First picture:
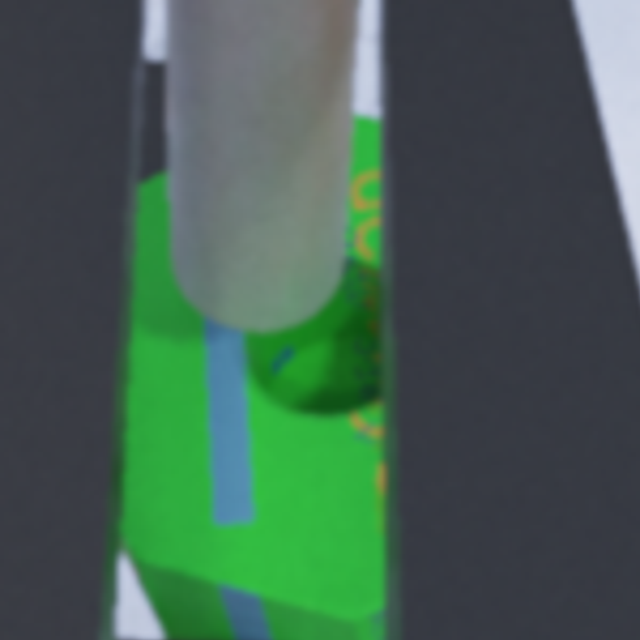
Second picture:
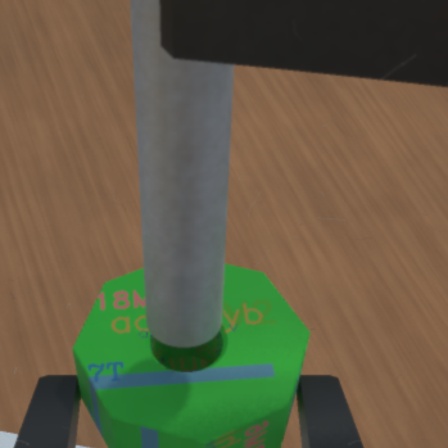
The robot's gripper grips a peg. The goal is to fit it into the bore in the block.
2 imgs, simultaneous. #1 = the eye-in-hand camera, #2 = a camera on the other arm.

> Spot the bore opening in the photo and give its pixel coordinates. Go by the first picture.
x=329, y=329
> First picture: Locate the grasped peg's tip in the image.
x=257, y=258
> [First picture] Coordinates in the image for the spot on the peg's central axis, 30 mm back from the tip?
x=262, y=15
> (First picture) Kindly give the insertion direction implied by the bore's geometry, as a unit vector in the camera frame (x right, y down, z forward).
[0.11, 0.64, 0.76]
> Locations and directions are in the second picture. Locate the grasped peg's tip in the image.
x=184, y=323
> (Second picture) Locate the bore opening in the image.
x=186, y=339
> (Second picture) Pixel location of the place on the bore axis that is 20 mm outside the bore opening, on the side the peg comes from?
x=187, y=261
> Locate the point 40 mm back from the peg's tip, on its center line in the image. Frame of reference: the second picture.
x=183, y=92
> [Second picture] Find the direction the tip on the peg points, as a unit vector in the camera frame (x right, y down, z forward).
[0.00, 0.67, 0.75]
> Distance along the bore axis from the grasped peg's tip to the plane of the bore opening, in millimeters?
10 mm
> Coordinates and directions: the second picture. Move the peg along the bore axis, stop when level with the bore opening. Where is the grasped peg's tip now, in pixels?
x=183, y=358
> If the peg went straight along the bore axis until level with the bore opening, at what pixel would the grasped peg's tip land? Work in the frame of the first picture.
x=273, y=324
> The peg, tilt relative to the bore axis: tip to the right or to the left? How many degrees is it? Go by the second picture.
0°
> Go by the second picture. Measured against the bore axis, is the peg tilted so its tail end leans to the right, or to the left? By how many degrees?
0°
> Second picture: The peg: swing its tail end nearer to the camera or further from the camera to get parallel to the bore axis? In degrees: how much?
Nearer, 7°
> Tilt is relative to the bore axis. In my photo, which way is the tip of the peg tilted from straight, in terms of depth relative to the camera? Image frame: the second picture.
Toward the camera
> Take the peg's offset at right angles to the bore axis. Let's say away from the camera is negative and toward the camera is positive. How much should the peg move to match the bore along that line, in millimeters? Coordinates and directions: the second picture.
-4 mm
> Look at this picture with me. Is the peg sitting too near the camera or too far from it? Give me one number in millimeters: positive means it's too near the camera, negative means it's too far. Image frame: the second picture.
+4 mm
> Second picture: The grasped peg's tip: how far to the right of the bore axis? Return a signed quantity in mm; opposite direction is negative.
0
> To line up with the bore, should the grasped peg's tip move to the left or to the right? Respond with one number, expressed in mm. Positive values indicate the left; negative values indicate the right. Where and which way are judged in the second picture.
0
